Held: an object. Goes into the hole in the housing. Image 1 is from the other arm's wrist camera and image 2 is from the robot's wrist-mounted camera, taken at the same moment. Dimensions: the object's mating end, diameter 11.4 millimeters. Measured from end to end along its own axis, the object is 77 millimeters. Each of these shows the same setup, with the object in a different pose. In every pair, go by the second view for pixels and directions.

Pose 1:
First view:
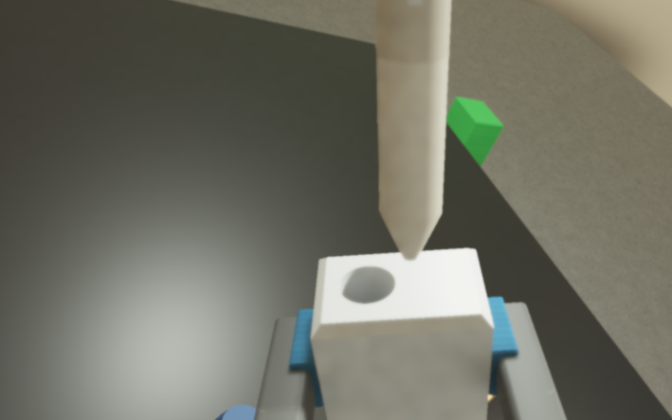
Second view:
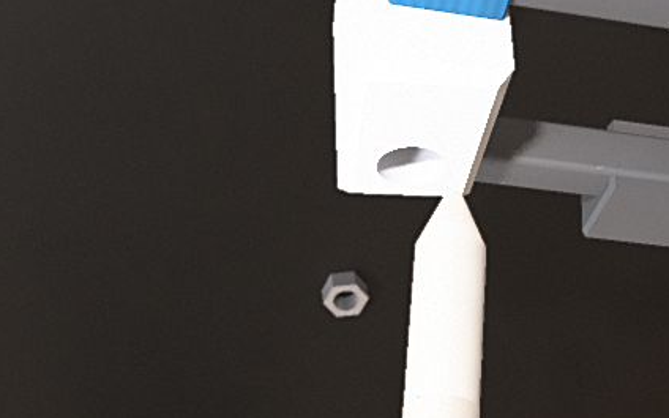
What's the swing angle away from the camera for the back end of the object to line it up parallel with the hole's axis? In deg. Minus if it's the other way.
4.1

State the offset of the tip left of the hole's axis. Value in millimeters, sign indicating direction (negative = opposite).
-7.0
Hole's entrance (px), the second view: [410, 166]
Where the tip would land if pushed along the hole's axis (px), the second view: [449, 137]

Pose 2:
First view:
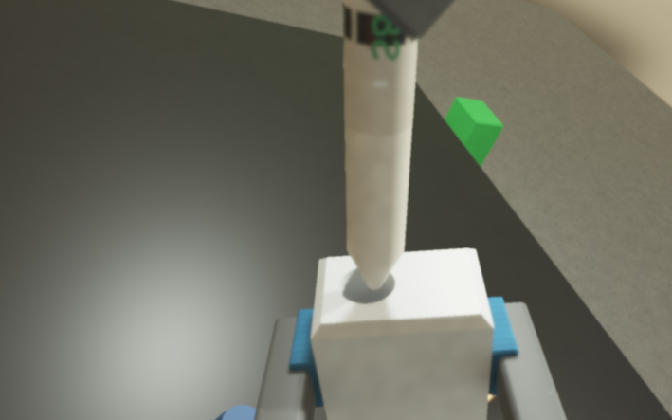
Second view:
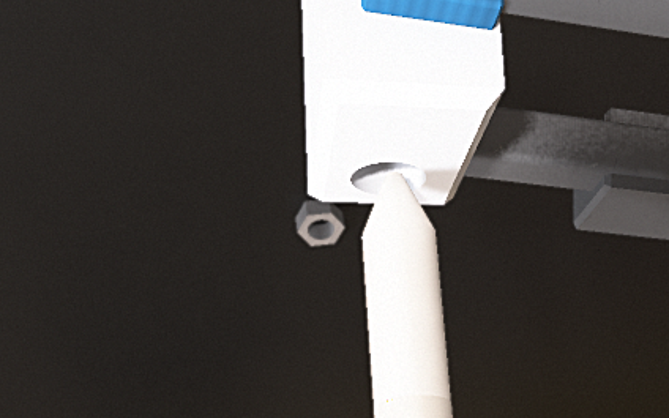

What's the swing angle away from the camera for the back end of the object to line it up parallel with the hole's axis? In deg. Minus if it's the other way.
5.0

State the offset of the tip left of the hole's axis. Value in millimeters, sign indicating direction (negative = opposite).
-1.0
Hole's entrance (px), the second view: [388, 179]
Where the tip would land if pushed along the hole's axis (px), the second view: [394, 175]

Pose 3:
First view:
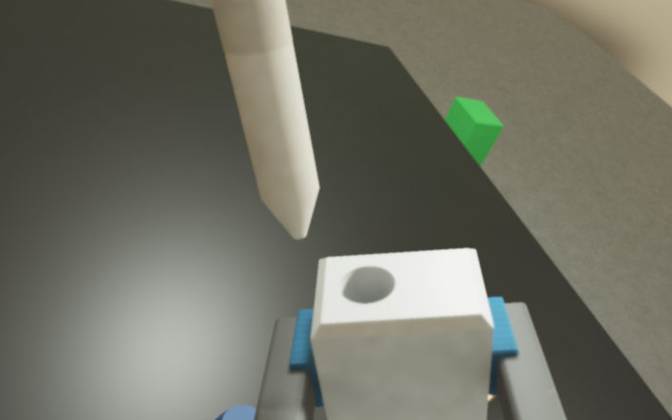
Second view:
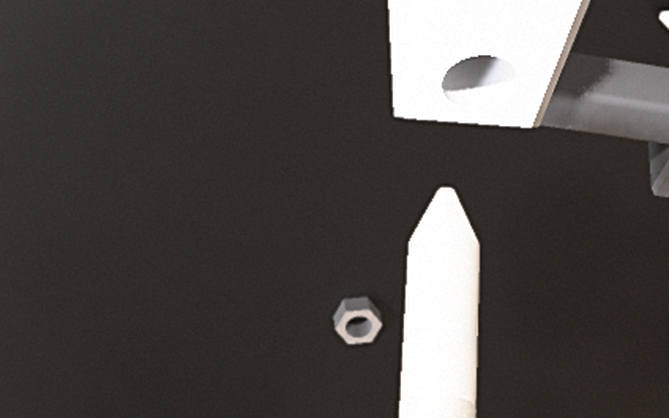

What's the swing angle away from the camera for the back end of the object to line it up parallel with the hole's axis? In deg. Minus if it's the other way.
-0.8

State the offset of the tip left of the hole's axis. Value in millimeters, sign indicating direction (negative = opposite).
6.8
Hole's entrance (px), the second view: [480, 83]
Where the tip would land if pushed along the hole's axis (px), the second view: [442, 136]

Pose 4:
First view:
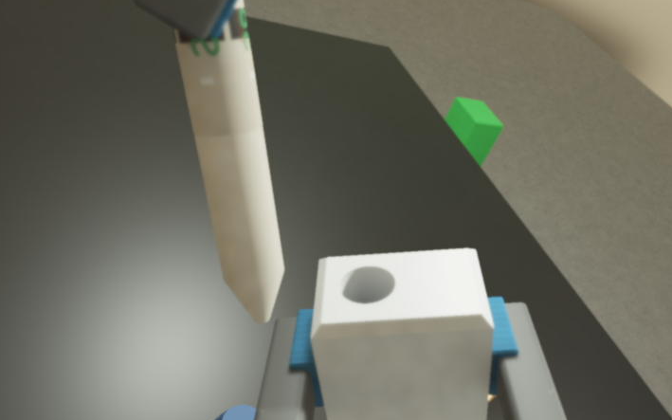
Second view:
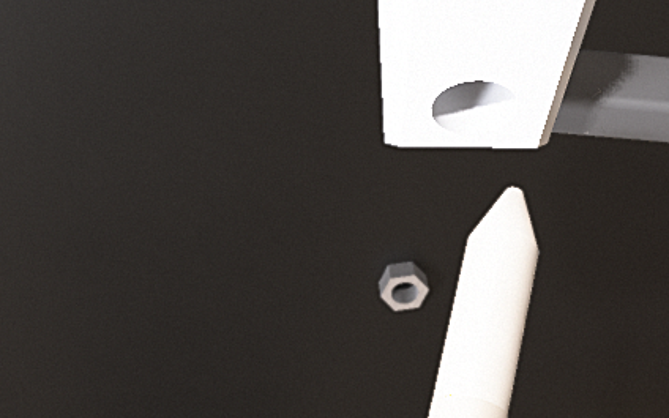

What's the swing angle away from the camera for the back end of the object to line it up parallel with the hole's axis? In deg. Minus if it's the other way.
2.8

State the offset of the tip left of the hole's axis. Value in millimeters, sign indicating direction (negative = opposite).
-4.9
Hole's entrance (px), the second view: [474, 108]
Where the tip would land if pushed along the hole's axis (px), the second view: [514, 189]

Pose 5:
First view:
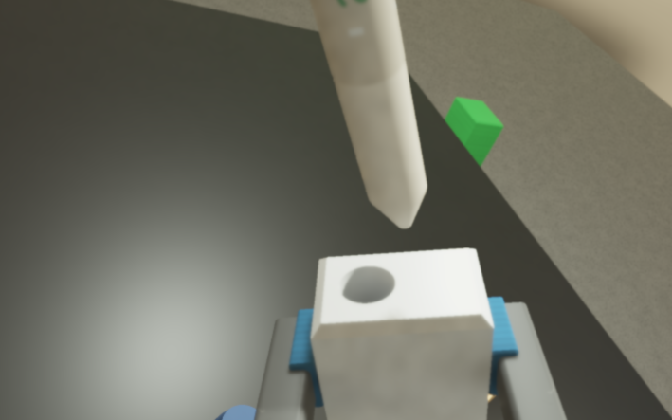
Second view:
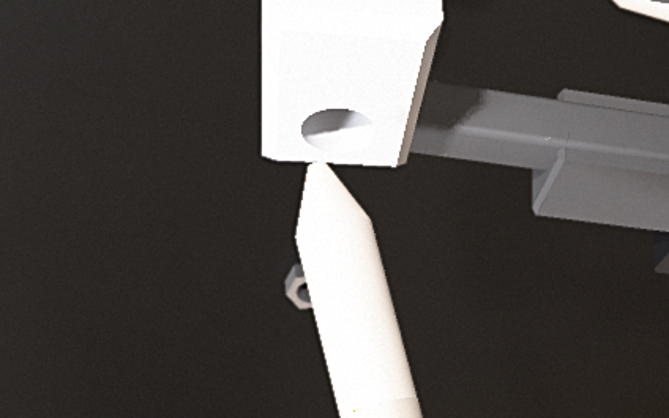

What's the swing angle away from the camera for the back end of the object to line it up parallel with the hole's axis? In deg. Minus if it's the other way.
-8.2

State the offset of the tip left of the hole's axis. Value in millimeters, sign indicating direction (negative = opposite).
3.3
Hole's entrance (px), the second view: [338, 131]
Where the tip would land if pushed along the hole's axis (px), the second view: [316, 95]

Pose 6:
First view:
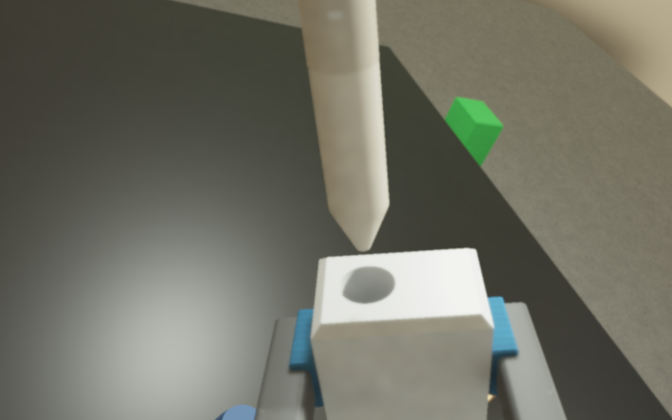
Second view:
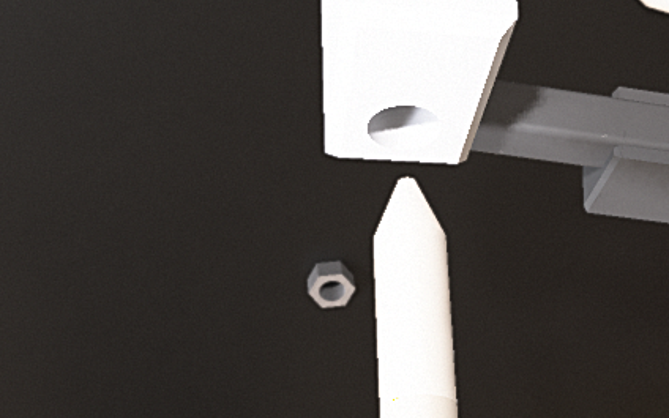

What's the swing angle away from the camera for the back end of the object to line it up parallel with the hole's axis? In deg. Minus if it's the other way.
0.0

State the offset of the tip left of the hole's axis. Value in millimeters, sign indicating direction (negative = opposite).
0.0
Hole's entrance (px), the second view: [404, 128]
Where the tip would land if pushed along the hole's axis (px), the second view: [404, 128]
